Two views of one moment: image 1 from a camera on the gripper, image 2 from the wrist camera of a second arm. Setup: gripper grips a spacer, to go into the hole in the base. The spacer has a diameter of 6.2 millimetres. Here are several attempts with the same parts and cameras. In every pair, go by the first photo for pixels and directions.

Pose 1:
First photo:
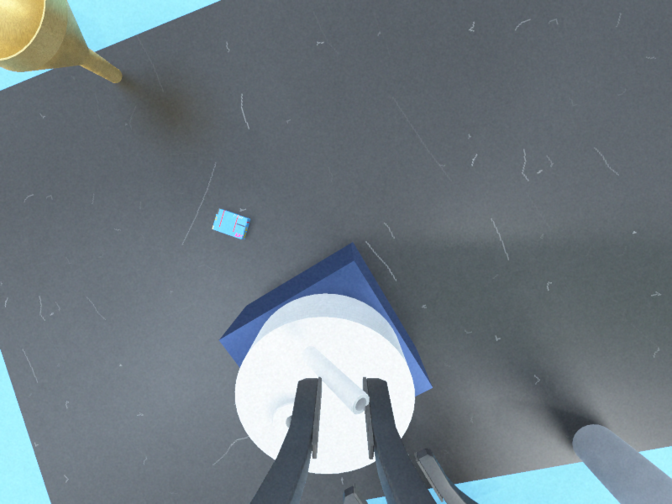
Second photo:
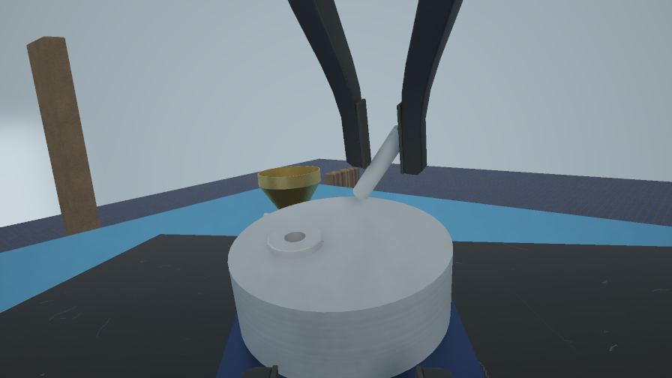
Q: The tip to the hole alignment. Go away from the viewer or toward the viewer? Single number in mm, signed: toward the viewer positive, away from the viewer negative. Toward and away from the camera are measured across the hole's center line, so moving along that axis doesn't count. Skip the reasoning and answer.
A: -33
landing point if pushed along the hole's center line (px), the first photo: (310, 348)
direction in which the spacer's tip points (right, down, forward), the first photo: [-0.55, -0.18, 0.82]

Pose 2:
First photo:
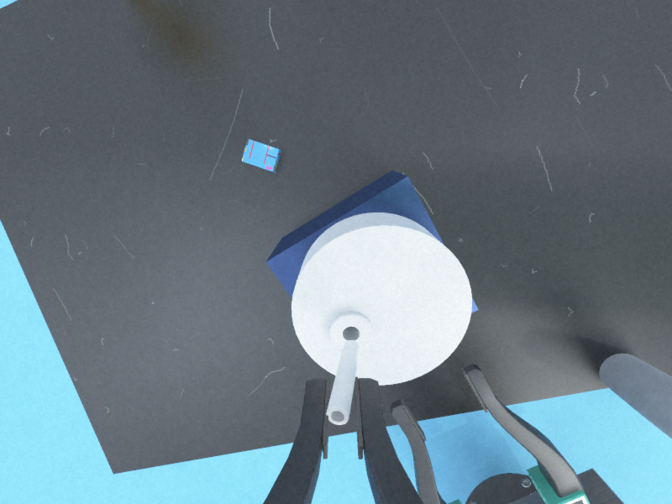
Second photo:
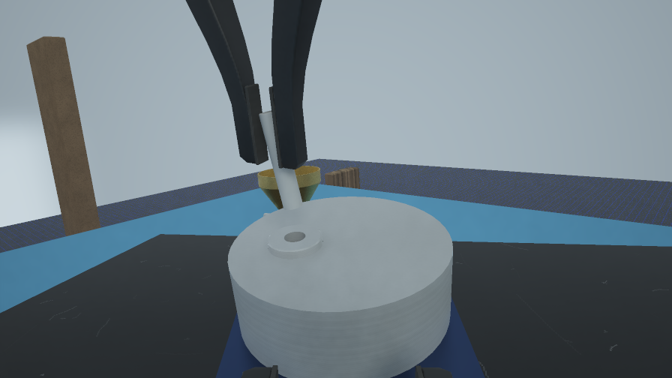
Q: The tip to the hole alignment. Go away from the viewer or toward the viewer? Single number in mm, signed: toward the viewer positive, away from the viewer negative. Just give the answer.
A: -1
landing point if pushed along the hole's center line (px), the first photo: (350, 331)
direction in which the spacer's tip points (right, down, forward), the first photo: [0.17, -0.32, 0.93]

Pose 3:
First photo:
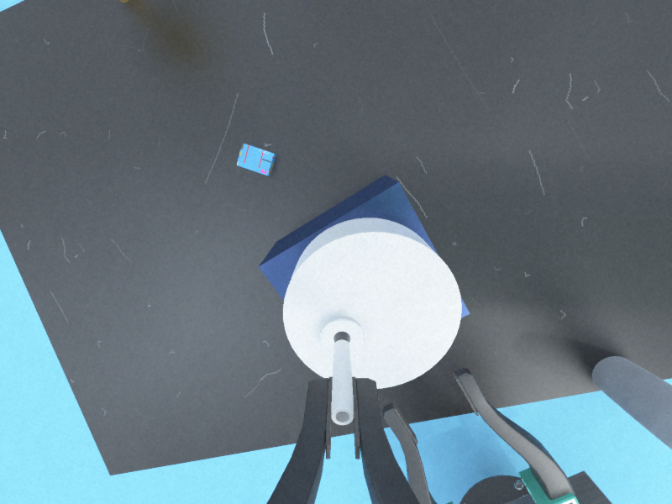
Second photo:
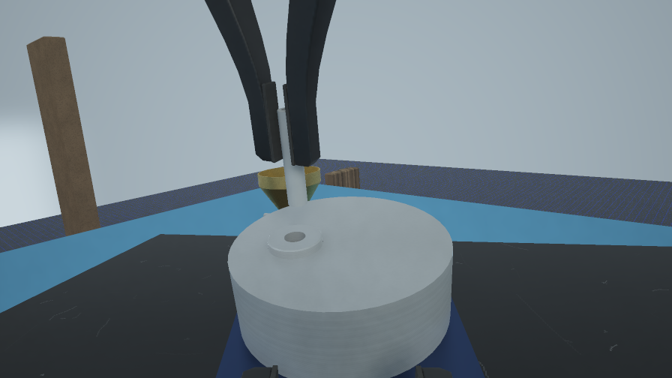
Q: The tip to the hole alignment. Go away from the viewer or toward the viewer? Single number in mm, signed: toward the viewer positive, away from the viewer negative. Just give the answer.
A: -4
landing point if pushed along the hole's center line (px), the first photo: (341, 330)
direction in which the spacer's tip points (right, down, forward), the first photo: [0.01, -0.32, 0.95]
